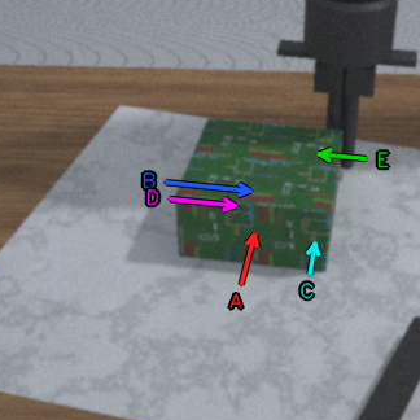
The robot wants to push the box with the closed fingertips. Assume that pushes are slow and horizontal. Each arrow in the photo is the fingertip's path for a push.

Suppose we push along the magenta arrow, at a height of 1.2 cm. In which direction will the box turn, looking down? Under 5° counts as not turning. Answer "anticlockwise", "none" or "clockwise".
none
